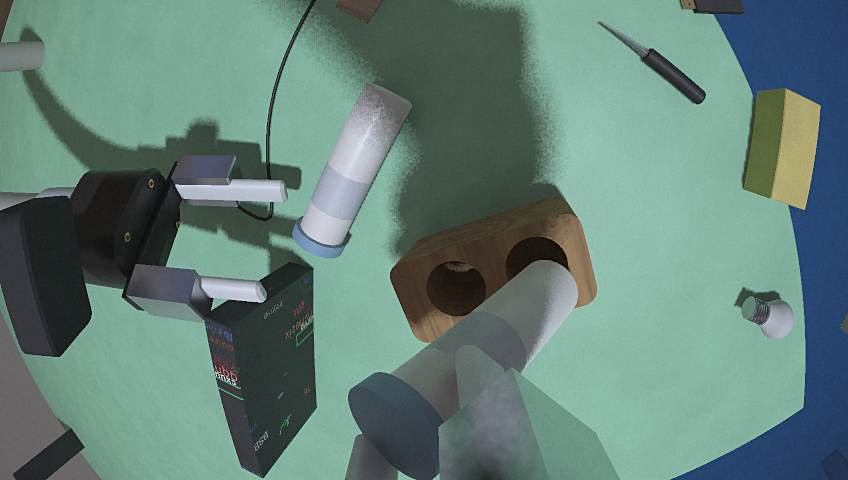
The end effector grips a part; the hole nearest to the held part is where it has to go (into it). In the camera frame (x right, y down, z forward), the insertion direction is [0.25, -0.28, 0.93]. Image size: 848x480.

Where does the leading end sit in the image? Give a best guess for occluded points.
(549, 288)
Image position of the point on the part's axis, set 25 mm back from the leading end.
(520, 318)
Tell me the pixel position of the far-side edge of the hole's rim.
(540, 296)
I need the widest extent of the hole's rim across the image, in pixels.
63
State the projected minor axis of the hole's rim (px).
59
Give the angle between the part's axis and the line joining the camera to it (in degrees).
36
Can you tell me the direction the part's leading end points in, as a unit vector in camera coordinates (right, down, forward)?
[0.66, -0.32, 0.67]
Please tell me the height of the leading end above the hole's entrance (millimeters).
5.6
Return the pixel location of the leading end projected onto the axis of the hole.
(537, 272)
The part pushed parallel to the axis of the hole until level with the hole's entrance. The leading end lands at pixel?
(548, 283)
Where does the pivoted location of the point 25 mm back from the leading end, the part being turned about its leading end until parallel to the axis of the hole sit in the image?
(554, 317)
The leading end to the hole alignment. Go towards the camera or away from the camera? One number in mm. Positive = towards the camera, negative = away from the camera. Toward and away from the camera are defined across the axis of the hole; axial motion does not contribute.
7.7
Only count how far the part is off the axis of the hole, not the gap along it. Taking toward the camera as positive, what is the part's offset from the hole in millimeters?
-7.7 mm
